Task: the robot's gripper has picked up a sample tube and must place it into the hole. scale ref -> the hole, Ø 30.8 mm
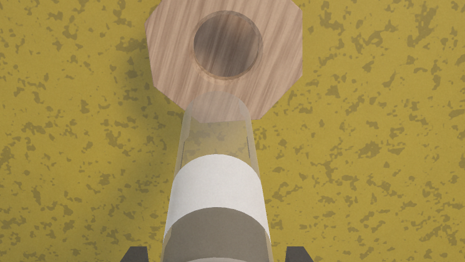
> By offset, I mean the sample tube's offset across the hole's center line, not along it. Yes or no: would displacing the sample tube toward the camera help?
Yes
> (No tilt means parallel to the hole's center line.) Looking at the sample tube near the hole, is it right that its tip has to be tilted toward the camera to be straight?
No
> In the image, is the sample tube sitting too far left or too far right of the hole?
Left
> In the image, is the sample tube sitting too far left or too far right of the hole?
Left
